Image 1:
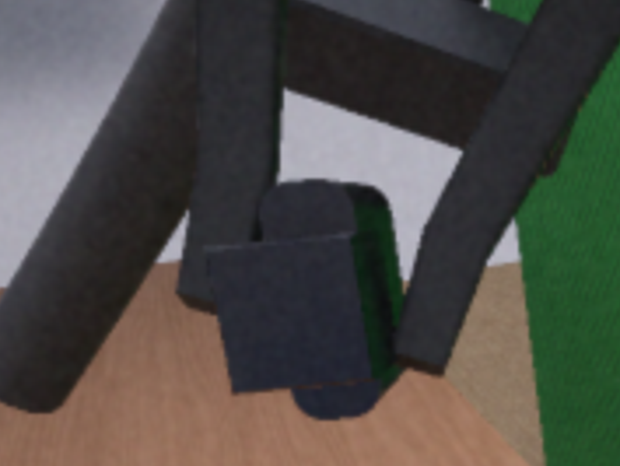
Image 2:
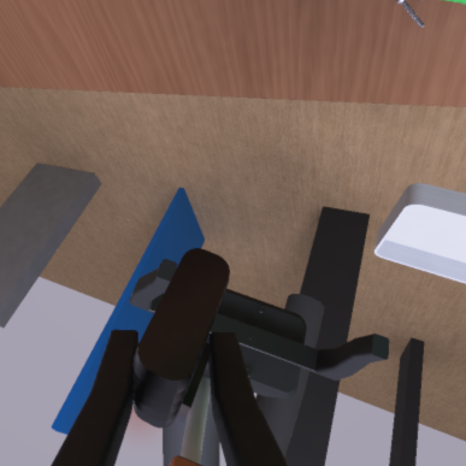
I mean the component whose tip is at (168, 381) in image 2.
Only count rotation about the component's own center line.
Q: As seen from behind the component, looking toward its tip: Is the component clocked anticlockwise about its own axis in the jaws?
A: no
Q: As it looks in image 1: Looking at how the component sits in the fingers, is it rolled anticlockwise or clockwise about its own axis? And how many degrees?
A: 23° anticlockwise
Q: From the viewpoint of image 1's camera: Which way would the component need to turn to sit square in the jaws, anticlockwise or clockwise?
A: clockwise
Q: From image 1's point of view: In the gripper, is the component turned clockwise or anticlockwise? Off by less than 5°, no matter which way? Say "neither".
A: anticlockwise
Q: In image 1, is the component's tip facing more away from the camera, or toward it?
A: toward
